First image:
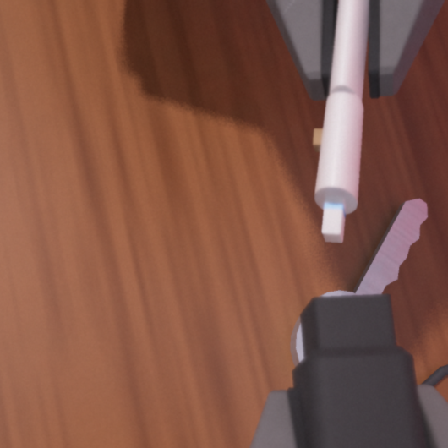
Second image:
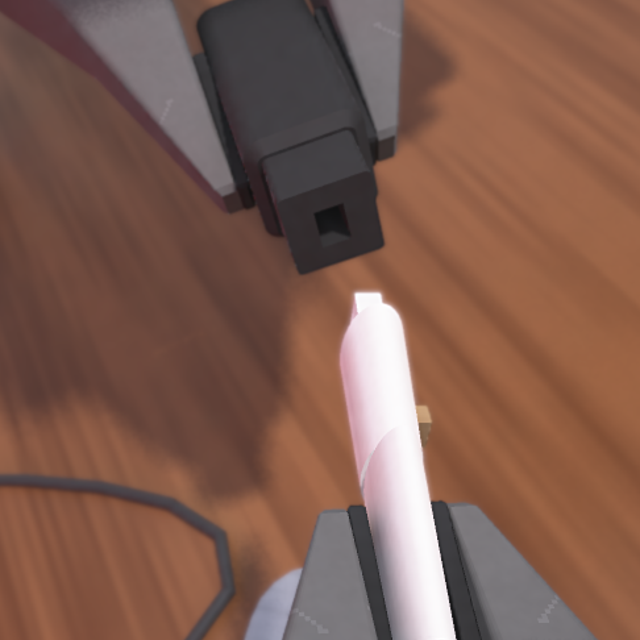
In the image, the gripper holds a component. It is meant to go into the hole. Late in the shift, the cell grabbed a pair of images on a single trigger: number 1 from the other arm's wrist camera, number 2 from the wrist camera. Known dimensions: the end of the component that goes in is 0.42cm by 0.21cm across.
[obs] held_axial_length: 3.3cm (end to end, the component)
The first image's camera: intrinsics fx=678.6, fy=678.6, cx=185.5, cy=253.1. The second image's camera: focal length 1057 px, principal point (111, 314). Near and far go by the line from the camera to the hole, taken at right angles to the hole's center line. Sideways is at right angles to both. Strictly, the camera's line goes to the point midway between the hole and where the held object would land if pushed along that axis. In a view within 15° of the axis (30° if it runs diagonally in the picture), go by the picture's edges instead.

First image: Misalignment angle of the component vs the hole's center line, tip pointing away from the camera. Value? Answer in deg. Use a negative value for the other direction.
2
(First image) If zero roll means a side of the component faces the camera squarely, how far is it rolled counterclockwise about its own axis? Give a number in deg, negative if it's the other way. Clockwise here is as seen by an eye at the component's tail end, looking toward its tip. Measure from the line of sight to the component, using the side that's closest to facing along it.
-6
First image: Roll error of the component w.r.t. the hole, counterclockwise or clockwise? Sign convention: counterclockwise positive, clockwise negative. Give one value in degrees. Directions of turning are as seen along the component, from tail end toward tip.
-16
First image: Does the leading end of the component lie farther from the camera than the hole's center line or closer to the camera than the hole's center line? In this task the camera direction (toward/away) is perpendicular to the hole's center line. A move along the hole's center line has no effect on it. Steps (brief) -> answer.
The first image: tip at (332, 238), hole at (342, 305)
The second image: tip at (364, 308), hole at (332, 225)
Let g be the gap along the axis, d the offset away from the first image's camera, and s the offset to the right in the first image
s ≈ -0.4 mm
In the first image it looks 8.2 mm out along the axis: 0.98 g - 0.19 d = 8.2
In the second image it looks 7.6 mm out along the axis: 0.74 g + 0.64 d - 0.21 s = 7.6
Solving: g = 8.7 mm, d = 1.7 mm
Answer: Farther
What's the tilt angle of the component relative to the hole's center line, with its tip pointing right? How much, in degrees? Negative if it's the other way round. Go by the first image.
-11
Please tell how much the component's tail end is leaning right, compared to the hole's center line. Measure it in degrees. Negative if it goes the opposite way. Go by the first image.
11
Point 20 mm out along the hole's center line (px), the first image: (325, 145)
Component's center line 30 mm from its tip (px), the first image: (353, 15)
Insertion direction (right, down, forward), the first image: [0.04, 0.96, -0.28]
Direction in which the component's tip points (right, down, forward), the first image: [-0.14, 0.97, -0.20]
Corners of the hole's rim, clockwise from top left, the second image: (313, 213), (343, 202), (351, 237), (322, 247)
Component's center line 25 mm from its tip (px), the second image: (406, 571)
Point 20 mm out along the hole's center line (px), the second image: (406, 401)
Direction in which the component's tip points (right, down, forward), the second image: [0.04, -0.74, 0.68]
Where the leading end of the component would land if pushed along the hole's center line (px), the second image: (335, 239)
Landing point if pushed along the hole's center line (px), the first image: (339, 308)
